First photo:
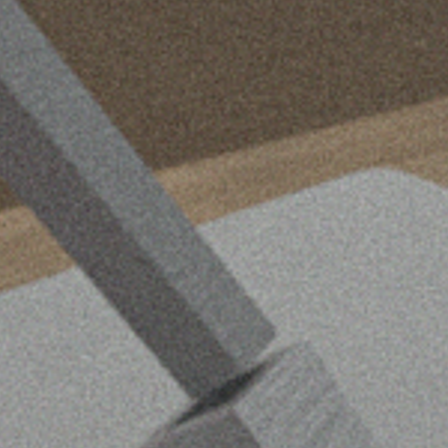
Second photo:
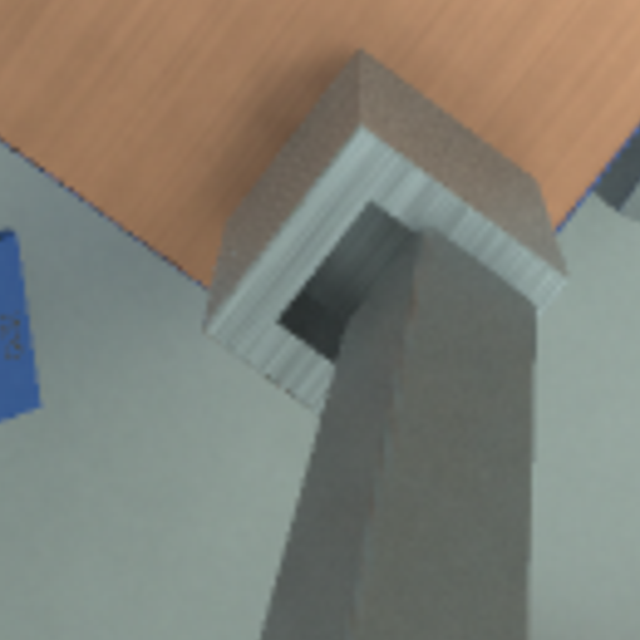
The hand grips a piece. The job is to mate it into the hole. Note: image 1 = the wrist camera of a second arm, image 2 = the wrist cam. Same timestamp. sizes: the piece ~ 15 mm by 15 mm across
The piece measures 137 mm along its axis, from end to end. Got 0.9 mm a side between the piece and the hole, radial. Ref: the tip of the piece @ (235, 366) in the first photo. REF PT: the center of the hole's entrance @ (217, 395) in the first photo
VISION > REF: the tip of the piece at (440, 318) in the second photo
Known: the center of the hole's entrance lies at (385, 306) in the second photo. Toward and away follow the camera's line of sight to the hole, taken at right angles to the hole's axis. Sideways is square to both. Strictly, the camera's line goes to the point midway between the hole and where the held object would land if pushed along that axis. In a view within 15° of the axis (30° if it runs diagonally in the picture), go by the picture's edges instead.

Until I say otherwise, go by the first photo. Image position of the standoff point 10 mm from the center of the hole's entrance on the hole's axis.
(186, 351)
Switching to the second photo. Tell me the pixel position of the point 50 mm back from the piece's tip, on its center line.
(415, 488)
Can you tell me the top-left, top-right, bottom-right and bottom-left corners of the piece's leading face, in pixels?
(428, 222), (541, 307), (453, 413), (341, 329)
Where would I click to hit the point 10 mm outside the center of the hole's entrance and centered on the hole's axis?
(386, 332)
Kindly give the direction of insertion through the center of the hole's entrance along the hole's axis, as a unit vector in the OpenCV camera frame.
[-0.01, -0.26, 0.97]
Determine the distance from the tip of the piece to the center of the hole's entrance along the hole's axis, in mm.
2.9 mm
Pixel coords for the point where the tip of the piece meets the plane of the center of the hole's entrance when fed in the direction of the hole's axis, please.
(440, 311)
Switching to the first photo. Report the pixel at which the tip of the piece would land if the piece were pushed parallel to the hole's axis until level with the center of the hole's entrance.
(244, 379)
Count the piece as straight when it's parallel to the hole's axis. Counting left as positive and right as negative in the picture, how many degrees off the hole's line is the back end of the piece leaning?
4.5°
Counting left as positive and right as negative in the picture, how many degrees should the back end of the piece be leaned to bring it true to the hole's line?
-4.5°
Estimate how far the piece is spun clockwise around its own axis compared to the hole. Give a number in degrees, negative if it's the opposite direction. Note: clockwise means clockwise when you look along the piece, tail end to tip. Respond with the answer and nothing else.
0.2
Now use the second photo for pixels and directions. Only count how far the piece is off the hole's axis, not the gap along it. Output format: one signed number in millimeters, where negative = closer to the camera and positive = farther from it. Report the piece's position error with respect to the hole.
1.0
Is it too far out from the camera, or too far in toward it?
Too far out from the camera, 1.0 mm.
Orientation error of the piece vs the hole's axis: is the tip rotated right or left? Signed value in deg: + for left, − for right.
-4.5
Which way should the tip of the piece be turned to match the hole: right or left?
Left
